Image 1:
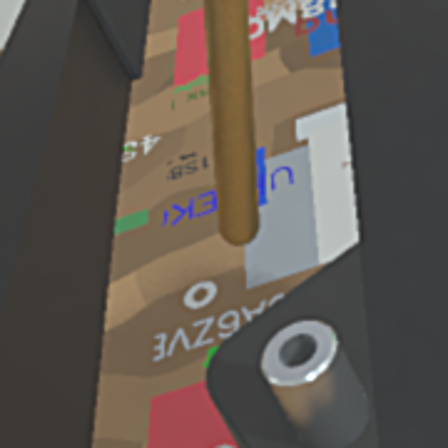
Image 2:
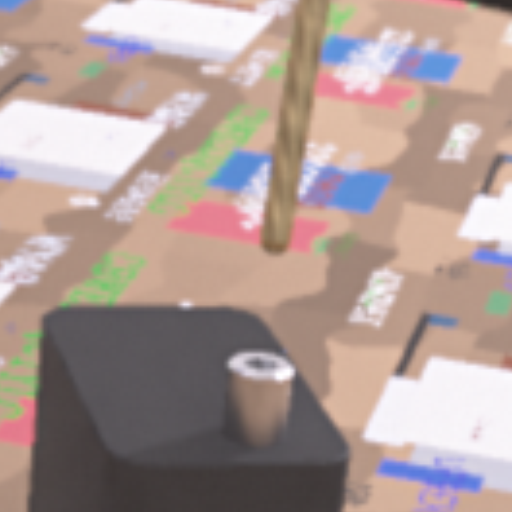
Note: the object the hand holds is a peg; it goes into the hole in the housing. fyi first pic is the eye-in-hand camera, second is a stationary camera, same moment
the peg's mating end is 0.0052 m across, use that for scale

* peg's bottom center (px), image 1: (239, 241)
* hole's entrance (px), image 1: (297, 350)
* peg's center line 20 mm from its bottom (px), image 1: (231, 104)
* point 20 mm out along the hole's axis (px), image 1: (237, 234)
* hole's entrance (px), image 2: (261, 364)
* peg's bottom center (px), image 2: (272, 254)
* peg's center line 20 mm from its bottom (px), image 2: (292, 130)
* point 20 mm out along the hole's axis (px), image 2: (273, 248)
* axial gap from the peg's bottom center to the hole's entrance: 18.9 mm
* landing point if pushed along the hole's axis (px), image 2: (260, 364)
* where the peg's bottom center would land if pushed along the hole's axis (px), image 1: (297, 350)
